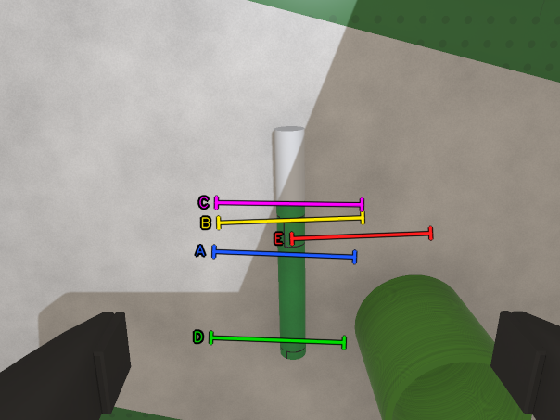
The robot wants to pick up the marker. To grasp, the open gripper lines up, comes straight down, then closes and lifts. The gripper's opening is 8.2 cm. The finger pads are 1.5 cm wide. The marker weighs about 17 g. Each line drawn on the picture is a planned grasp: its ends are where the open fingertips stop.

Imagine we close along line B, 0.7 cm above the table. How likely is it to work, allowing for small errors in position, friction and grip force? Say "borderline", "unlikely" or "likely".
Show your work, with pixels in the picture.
Open fingertips: (218, 222) and (362, 217)
Way in: clear.
The fingers overlap it by 0.9 cm from their tips.
Width at the pads: 1.5 cm
Once gripped, the pads press on it head-on.
Weight: about 17 g
Center of mass: (291, 248), 1.7 cm horizontally from the middle of where it's gripped
The pads can hold that.
Answer: likely
